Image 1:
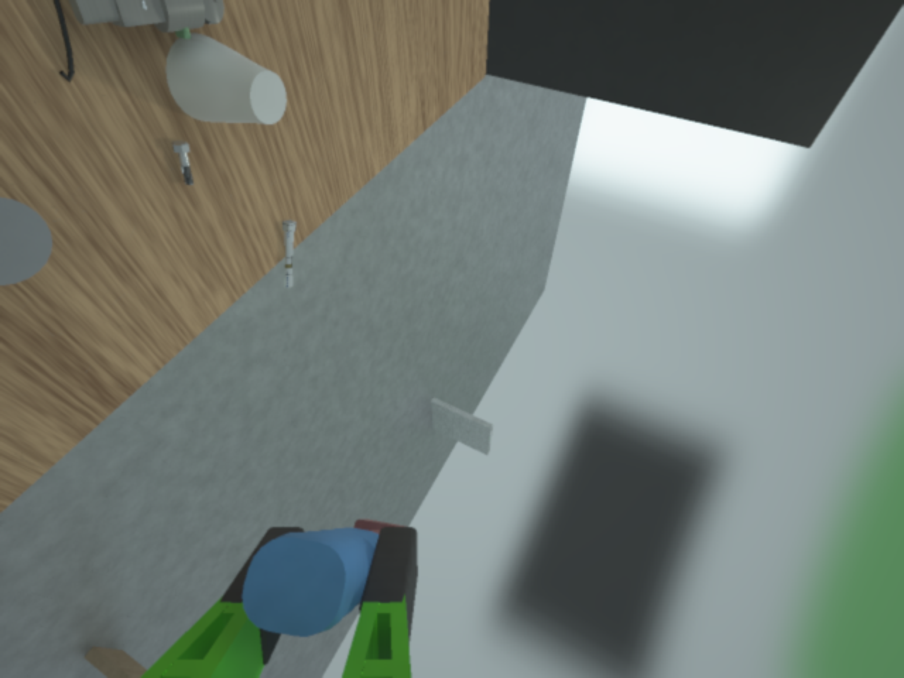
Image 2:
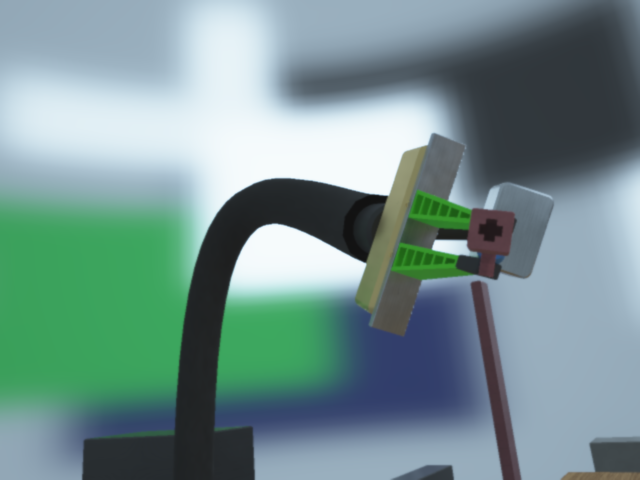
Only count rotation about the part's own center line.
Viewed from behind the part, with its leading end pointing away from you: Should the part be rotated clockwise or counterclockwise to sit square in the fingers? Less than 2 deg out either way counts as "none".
counterclockwise
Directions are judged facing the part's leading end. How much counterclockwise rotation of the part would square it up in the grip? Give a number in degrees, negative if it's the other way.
-10
